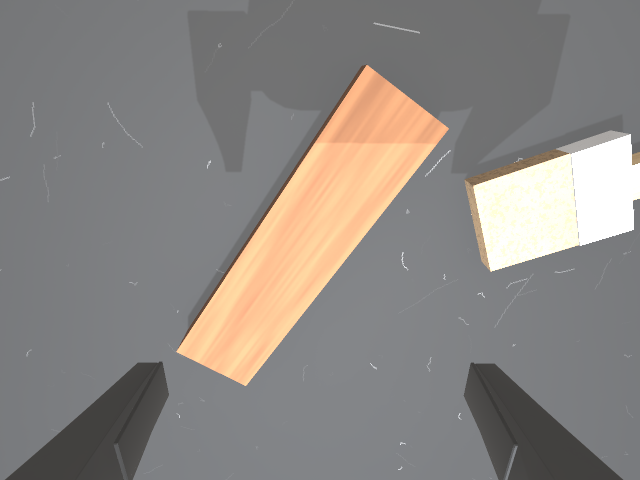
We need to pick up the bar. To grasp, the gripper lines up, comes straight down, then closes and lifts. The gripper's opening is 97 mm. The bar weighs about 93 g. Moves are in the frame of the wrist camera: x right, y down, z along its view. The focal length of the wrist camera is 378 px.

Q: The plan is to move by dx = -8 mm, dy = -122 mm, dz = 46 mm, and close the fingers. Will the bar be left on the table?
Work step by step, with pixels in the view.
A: Open fingertips: (188, 64) and (407, 66)
Their height above the table: 3 mm
Way in: clear.
The fingers overlap it by 17 mm from their tips.
They only catch its edge, so the first finger pushes it aside.
Answer: Yes

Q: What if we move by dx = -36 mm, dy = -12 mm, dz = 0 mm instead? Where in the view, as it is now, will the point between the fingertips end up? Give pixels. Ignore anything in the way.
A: (204, 341)

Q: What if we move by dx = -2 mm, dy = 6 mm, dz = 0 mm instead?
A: (309, 397)
